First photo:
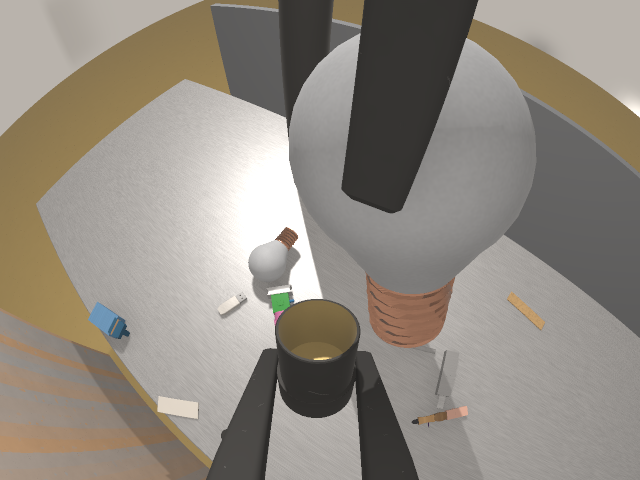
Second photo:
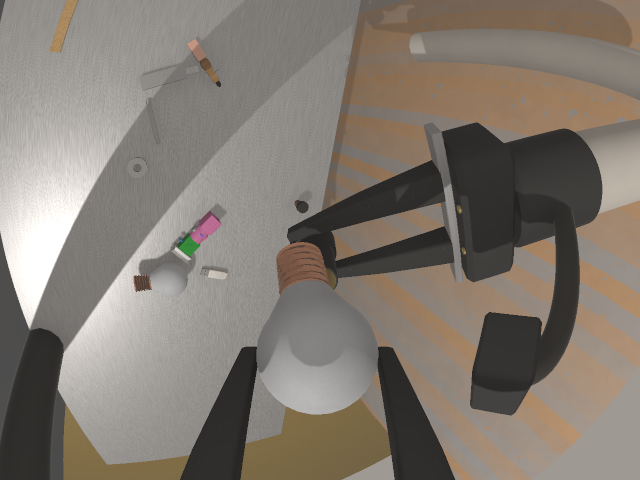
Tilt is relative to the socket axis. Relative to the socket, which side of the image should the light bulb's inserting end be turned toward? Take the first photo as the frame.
Left
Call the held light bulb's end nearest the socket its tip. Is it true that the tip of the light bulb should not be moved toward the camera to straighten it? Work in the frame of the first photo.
No
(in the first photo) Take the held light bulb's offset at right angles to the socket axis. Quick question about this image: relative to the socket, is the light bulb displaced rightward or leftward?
It's displaced rightward.
